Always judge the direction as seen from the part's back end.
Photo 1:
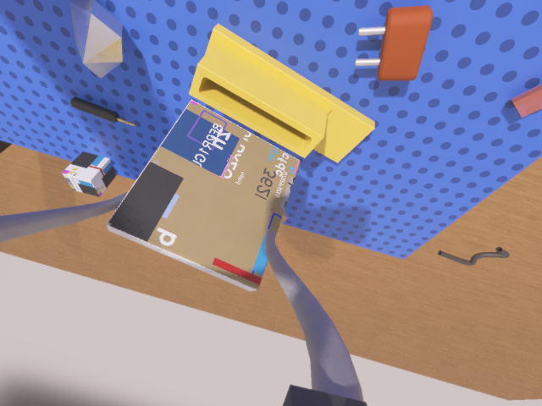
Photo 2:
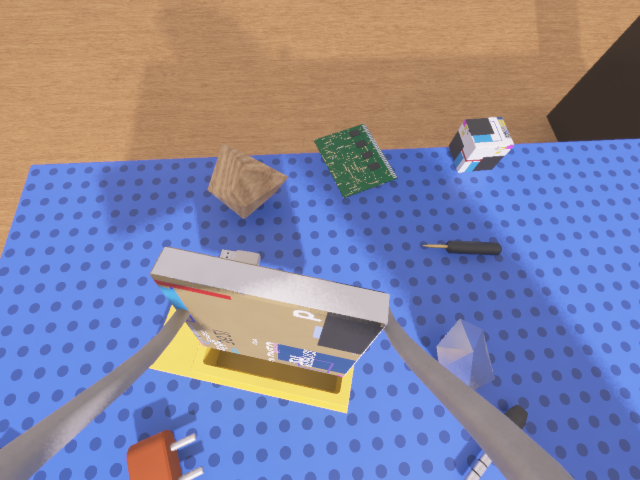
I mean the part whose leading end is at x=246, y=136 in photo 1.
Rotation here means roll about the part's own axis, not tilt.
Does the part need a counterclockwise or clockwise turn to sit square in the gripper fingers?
counterclockwise
